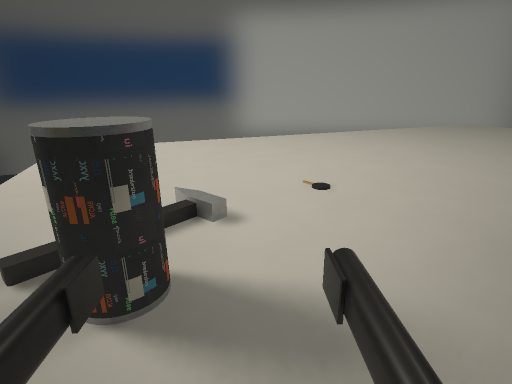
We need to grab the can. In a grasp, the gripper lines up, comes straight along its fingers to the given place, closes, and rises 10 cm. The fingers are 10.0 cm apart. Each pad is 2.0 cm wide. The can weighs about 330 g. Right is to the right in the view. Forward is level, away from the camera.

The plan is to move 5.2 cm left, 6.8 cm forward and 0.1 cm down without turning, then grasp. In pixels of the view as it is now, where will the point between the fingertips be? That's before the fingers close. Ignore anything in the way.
(148, 216)

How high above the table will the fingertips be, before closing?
6.0 cm

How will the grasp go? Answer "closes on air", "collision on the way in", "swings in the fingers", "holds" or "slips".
collision on the way in

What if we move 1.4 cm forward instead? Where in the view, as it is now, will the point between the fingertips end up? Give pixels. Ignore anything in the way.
(217, 255)

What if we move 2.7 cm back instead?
(204, 311)
